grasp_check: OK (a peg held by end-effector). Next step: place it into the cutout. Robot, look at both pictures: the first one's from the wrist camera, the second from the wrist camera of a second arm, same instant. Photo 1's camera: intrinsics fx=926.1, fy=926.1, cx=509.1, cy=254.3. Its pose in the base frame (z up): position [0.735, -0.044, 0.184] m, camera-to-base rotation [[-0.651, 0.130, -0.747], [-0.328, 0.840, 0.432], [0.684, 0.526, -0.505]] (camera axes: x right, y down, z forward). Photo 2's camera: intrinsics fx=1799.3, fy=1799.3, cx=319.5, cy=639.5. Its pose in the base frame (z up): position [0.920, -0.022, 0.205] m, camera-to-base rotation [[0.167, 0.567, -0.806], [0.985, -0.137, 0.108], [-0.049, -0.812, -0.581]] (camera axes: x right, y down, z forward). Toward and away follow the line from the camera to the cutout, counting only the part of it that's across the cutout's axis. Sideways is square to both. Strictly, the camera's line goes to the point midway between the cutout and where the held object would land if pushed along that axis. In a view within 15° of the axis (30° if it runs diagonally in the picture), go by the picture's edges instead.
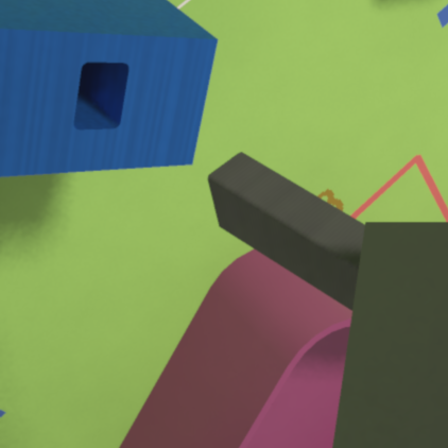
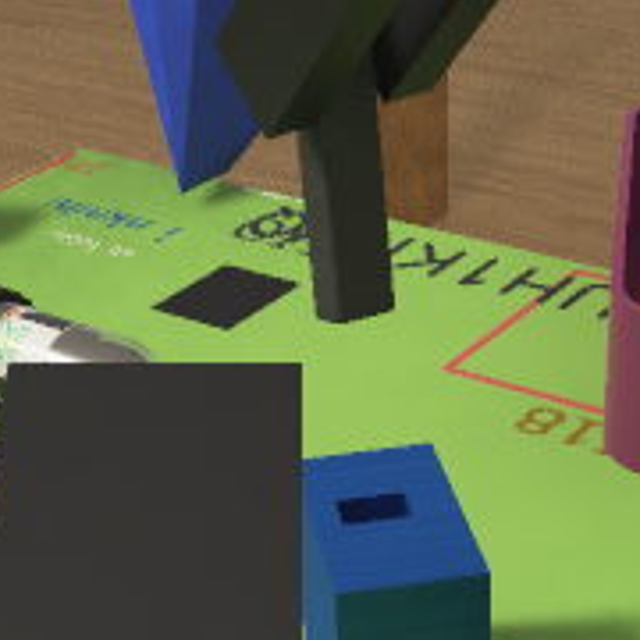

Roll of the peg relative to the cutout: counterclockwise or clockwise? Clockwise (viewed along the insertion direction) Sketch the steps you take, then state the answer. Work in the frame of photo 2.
Across its tip, its midline runs from (330, 322) to (381, 309)
Matched to the cutout, that would run from (324, 320) to (387, 311)
So it's rolled about 26° counterclockwise
So: counterclockwise
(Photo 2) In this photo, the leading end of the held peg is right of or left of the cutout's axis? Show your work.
Tip at (355, 315), cutout at (374, 508)
Gap along the axis ≈ 35.0 mm
Pushed straight in, it lands at (363, 499)
Its miss has a component of 10.8 px left
Scale that way ≈ 5.77 px/mm
Offset = 10.8 / 5.77 = 1.9 mm
So: left
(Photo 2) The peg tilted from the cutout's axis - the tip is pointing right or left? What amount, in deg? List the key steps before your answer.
Tip at (355, 315)
30 mm back along its center line: (337, 126)
If it were straight, that would be at (348, 136)
The difference has a component of 11.0 px left
At about 6.46 px/mm, that's 11.0 / 6.46 = 1.7 mm
Its rear end leans asin(1.7 / 30) = 3° that way, so its tip points right
So: right, 3°
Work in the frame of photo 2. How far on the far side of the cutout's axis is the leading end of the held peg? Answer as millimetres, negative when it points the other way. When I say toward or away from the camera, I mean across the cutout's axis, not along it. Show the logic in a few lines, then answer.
Photo 2: tip at (355, 315), cutout at (374, 508)
Photo 1: tip at (228, 188), cutout at (101, 96)
Let g be the gap along the axis, d the offset away from photo 2's camera, and s the offset to the right in photo 2
s ≈ -1.9 mm
In photo 2 it looks 31.4 mm out along the axis: 0.85 g + 0.52 d = 31.4
In photo 1 it looks -3.1 mm across the axis (down is positive): -0.53 d + 0.85 s = -3.1
Solving: g = 35.2 mm, d = 2.8 mm
So: 2.8
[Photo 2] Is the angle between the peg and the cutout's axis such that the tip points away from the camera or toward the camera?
toward
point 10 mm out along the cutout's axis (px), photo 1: (129, 123)
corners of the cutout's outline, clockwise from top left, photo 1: (82, 61), (130, 62), (119, 128), (72, 130)
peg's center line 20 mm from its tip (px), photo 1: (327, 249)
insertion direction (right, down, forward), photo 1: [-0.68, -0.53, 0.50]
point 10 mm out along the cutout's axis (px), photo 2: (372, 457)
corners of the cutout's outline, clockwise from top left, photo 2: (334, 500), (405, 491), (415, 515), (343, 525)
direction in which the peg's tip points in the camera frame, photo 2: [0.10, 0.92, 0.38]
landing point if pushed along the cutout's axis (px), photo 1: (120, 89)
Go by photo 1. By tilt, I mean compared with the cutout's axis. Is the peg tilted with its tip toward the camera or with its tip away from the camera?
It's tilted 10° with its tip toward the camera.
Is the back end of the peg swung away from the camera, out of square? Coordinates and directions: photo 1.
Yes
